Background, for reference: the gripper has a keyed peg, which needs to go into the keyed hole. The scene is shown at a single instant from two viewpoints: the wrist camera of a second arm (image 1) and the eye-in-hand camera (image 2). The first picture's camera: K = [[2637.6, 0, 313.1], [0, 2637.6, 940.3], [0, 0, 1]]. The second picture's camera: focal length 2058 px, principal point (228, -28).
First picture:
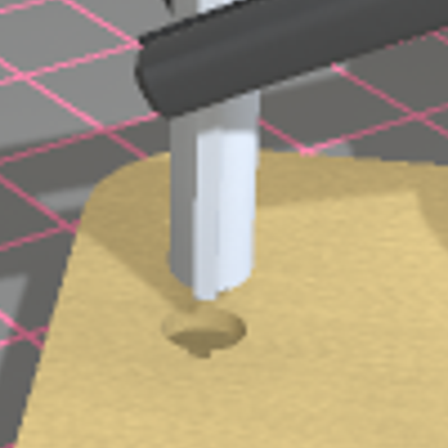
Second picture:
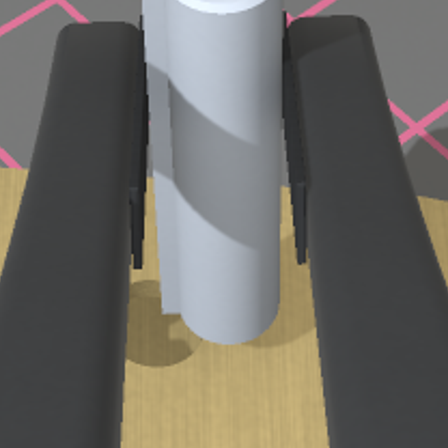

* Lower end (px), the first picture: (210, 268)
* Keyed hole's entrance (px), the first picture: (204, 328)
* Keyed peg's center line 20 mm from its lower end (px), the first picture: (214, 108)
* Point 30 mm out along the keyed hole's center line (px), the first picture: (211, 60)
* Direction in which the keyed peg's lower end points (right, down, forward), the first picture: [-0.05, 0.62, 0.79]
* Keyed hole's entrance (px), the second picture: (153, 322)
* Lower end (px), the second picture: (229, 303)
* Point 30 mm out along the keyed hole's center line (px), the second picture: (199, 115)
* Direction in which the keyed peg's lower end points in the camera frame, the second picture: [0.01, 0.67, 0.74]
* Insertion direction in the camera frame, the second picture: [-0.15, 0.67, 0.72]
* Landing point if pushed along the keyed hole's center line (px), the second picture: (223, 326)
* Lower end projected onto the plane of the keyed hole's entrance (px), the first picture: (209, 299)

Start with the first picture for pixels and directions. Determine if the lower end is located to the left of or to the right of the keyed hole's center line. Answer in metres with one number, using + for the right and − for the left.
0.0005

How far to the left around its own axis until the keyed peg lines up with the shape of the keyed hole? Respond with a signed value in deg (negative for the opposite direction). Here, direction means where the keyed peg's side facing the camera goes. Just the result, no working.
0.0

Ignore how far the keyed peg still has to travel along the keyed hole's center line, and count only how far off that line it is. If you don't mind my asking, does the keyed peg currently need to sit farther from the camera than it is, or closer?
closer

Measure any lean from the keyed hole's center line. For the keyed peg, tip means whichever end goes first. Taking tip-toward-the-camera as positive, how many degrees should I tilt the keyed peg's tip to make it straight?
9.2 degrees

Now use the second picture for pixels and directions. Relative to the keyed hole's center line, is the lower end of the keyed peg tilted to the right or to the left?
Right

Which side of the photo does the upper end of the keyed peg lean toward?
The left.
